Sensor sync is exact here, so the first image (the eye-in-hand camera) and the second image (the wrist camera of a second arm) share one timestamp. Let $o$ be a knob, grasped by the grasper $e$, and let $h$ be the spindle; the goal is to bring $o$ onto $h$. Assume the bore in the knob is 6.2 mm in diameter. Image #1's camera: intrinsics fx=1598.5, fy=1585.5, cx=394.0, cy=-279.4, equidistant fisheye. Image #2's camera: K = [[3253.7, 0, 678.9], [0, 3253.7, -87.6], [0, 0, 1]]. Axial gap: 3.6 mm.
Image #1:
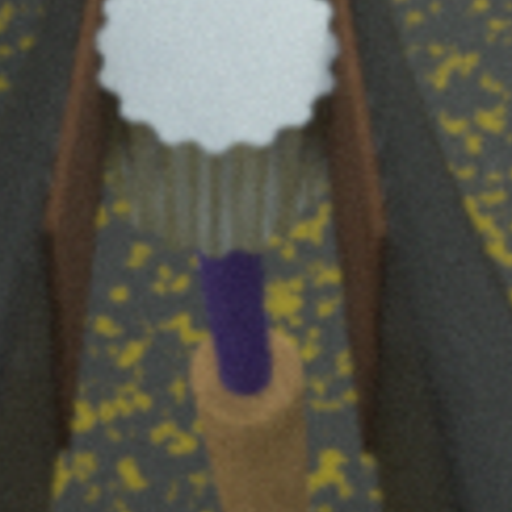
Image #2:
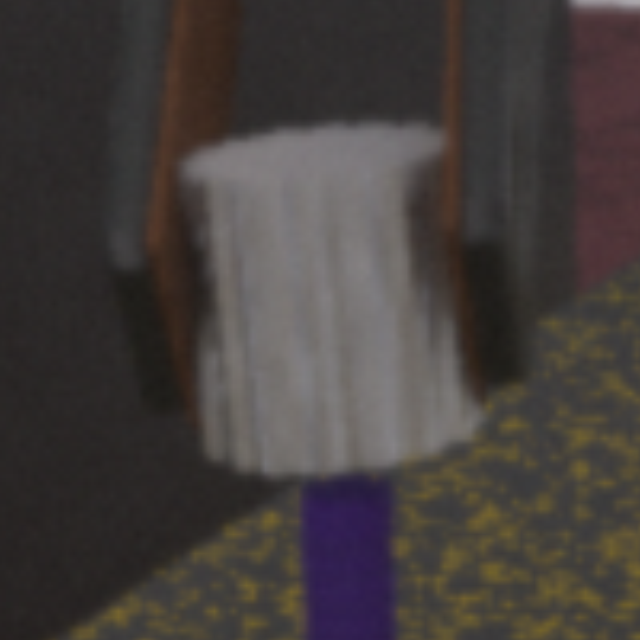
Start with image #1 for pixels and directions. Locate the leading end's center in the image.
(216, 161)

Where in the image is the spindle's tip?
(218, 181)

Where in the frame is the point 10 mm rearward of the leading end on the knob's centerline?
(216, 101)

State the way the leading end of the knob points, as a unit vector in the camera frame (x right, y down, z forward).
[-0.10, 0.69, 0.72]

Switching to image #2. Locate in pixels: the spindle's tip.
(346, 488)

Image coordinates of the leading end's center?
(343, 433)

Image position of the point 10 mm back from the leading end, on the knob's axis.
(328, 281)

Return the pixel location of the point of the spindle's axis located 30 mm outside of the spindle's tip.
(331, 27)

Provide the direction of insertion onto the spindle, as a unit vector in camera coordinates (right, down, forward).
[0.02, 0.99, 0.14]

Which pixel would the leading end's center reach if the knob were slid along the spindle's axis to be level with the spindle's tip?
(345, 488)

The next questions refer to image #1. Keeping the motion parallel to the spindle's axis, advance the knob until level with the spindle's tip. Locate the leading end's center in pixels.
(218, 181)
